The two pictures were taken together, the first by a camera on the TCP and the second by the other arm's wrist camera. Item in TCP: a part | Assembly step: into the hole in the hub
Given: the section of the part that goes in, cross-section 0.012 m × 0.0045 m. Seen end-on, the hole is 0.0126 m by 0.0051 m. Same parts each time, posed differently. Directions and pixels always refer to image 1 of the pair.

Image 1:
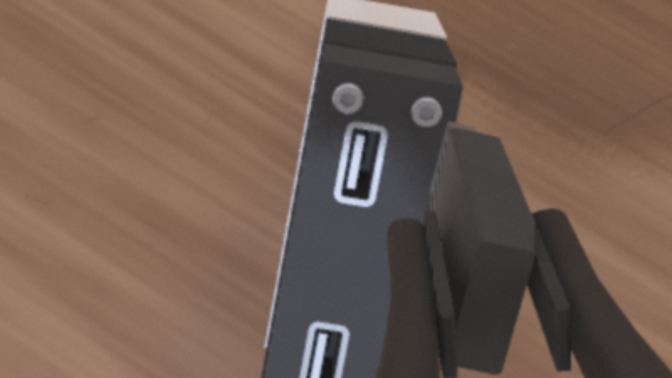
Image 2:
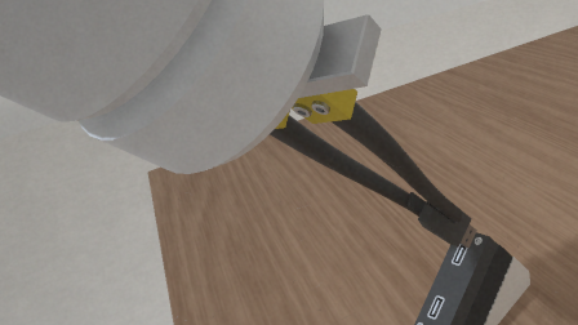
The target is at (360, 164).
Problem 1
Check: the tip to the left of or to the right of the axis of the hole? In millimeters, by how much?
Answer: 15.0 mm right

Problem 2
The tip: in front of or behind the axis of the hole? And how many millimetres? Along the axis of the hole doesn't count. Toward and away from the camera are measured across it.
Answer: 3.5 mm in front

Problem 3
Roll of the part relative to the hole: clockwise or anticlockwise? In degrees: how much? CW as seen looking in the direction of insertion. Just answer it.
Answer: 3° clockwise

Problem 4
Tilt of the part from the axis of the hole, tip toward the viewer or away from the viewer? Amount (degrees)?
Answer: 3° toward
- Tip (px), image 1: (452, 159)
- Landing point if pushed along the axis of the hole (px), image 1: (443, 131)
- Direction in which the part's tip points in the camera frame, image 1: [-0.01, -0.17, 0.99]

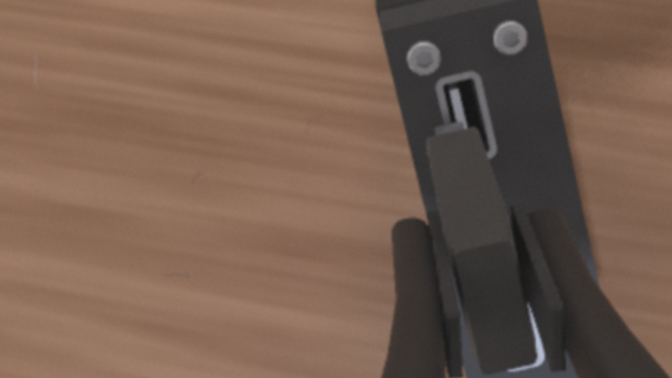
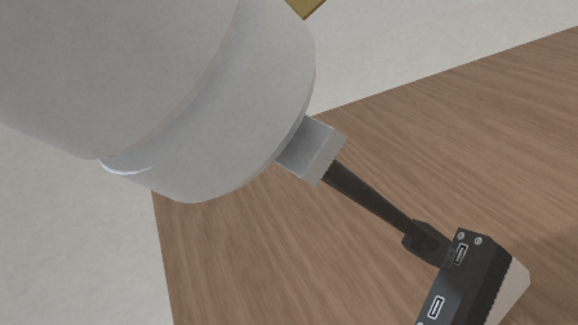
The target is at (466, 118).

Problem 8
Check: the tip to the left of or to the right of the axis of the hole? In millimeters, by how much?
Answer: 3.4 mm left

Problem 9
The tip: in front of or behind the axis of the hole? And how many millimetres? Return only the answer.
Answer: 5.4 mm behind

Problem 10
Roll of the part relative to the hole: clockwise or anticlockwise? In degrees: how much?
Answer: 0°

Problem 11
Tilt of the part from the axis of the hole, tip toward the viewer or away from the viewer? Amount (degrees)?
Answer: 0°
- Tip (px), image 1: (456, 159)
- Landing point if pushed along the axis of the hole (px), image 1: (455, 155)
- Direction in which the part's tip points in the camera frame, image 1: [-0.01, -0.17, 0.99]

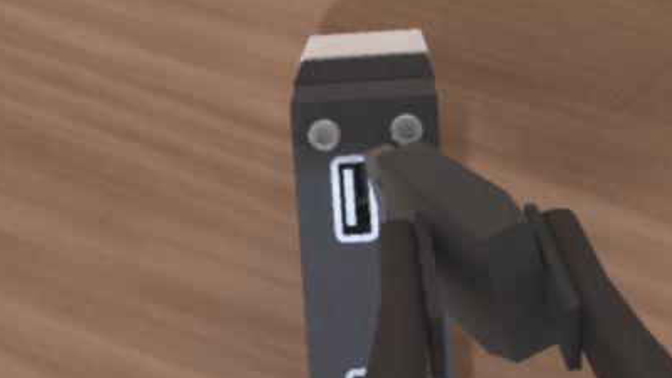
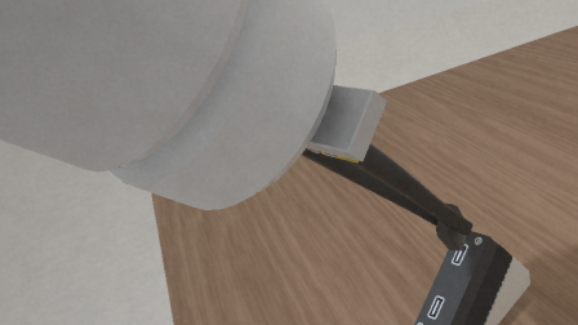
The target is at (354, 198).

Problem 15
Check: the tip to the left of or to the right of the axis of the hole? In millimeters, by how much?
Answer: 4.8 mm right

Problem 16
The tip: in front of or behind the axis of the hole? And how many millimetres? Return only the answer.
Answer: 6.1 mm in front

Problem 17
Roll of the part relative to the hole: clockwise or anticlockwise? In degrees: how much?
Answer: 12° anticlockwise

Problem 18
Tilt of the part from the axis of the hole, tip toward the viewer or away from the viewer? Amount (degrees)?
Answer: 1° away
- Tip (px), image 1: (384, 183)
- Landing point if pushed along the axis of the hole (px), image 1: (383, 163)
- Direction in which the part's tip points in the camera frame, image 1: [-0.33, -0.05, 0.94]

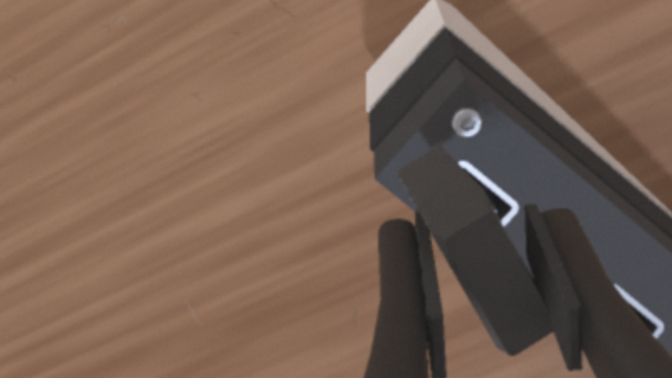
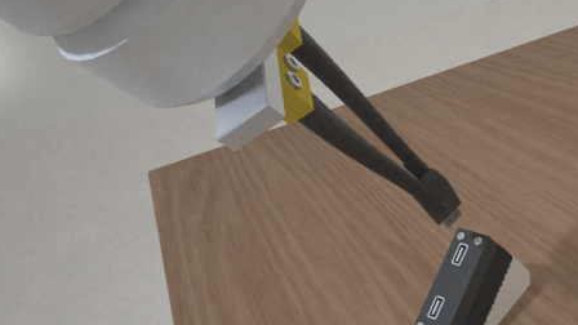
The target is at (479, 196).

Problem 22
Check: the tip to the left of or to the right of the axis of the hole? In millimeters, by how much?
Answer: 6.9 mm left

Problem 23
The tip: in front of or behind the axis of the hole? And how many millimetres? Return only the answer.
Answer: 12.7 mm in front

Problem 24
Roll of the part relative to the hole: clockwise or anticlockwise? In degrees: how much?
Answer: 20° clockwise

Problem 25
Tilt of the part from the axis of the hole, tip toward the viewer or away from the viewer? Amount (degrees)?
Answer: 9° away
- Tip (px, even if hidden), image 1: (435, 193)
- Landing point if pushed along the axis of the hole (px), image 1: (425, 141)
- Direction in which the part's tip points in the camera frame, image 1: [-0.10, 0.01, 1.00]
